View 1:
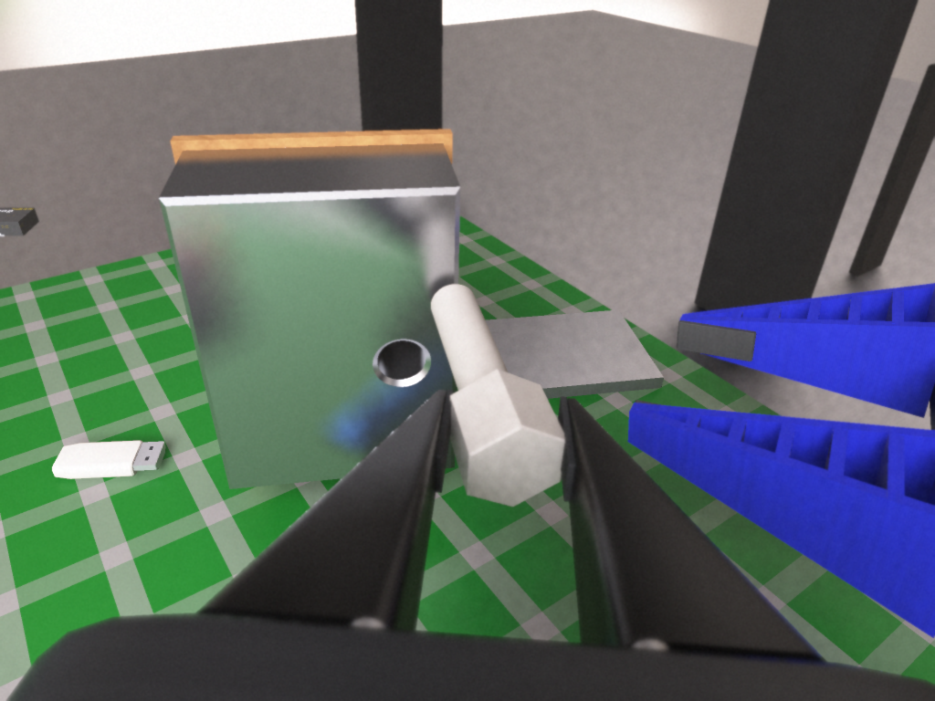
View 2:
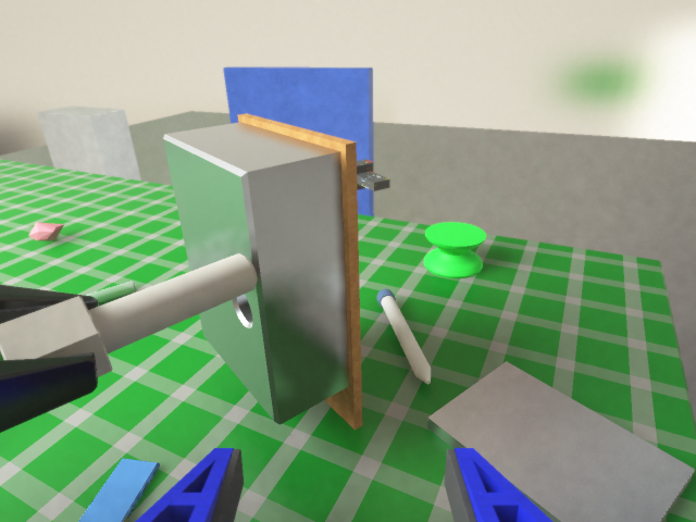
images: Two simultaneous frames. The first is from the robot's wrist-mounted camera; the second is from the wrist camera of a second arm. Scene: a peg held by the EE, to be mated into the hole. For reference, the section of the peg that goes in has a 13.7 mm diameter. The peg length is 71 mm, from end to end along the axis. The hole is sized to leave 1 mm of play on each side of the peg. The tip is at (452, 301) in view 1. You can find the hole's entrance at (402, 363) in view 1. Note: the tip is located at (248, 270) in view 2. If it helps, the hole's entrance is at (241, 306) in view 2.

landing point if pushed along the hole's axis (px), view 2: (252, 269)
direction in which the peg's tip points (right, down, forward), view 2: [0.75, -0.33, 0.57]
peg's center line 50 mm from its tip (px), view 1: (493, 407)
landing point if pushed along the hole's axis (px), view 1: (451, 298)
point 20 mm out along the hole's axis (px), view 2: (192, 325)
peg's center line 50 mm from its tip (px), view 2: (96, 332)
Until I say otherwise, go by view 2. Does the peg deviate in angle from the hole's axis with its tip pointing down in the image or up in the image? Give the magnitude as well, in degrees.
up, 3.1°
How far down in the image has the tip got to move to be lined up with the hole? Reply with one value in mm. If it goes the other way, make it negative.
11.5
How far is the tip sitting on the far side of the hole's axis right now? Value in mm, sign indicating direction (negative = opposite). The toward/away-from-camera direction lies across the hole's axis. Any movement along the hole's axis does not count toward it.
-25.4
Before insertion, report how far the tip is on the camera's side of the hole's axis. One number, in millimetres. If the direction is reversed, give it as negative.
25.4
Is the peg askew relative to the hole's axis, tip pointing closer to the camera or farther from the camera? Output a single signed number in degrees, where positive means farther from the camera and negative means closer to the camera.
2.5
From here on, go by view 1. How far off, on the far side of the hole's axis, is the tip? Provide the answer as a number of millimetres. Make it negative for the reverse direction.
-20.4
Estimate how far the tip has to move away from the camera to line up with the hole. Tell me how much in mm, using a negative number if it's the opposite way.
20.4
